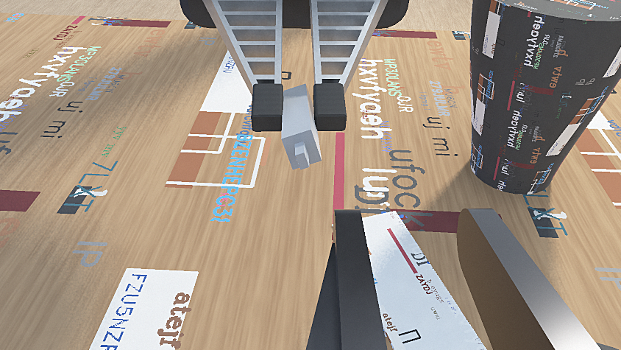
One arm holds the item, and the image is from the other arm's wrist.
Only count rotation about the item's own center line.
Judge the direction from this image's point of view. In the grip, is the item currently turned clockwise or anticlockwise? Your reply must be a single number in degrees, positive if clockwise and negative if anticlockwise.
-18

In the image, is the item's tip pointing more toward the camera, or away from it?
Toward
